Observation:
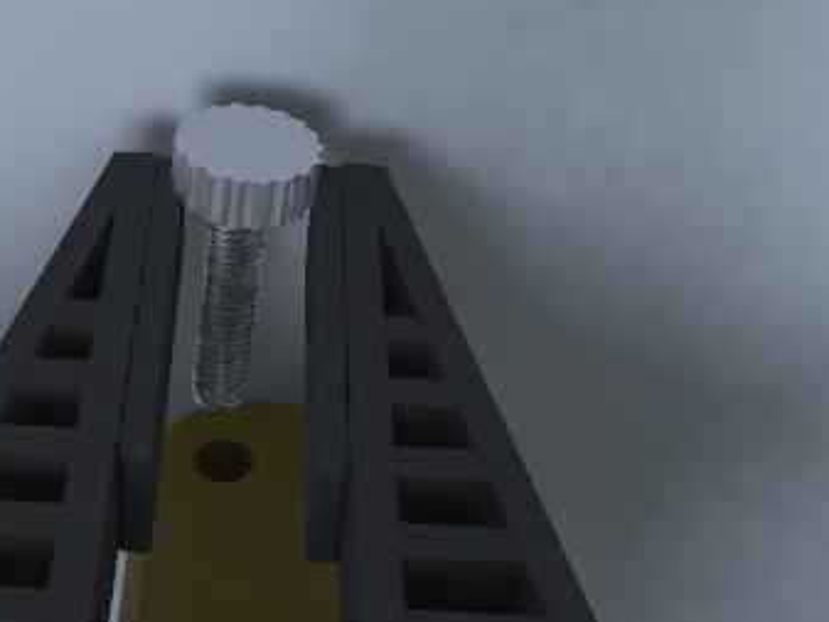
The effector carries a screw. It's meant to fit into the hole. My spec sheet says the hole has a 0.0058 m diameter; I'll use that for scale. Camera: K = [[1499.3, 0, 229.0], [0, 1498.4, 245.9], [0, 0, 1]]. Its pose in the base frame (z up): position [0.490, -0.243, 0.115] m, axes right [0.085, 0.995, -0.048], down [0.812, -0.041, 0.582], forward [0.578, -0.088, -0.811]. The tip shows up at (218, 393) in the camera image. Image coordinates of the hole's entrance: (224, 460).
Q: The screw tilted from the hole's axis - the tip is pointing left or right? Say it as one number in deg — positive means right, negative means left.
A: -3
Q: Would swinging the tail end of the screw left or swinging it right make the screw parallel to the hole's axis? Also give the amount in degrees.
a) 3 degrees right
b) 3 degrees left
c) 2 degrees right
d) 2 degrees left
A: b
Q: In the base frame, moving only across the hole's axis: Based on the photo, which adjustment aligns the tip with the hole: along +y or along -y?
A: +y
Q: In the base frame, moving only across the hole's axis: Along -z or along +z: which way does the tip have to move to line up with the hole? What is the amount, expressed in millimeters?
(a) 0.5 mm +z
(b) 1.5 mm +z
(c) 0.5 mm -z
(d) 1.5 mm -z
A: d
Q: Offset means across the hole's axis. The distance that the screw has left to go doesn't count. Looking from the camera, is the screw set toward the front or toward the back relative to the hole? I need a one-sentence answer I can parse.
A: It is set toward the front.
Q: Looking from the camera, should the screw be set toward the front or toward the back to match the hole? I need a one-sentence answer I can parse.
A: It should be set toward the back.
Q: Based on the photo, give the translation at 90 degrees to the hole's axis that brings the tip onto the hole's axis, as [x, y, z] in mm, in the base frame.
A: [0.1, 0.8, -1.5]
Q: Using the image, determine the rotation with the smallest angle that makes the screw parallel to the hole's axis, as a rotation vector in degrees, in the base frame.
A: [0, 0, 3]
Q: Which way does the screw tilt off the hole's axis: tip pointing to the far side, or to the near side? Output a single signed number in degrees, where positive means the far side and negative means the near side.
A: 0
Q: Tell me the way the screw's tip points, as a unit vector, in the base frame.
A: [0.98, -0.18, 0.00]
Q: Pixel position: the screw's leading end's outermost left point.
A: (191, 390)
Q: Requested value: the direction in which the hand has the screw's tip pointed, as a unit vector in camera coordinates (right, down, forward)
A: [-0.10, 0.81, 0.58]
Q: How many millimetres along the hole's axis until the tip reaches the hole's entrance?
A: 9.8 mm
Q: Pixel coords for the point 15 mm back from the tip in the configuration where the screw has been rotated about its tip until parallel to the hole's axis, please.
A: (224, 259)
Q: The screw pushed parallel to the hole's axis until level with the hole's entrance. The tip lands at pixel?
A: (214, 471)
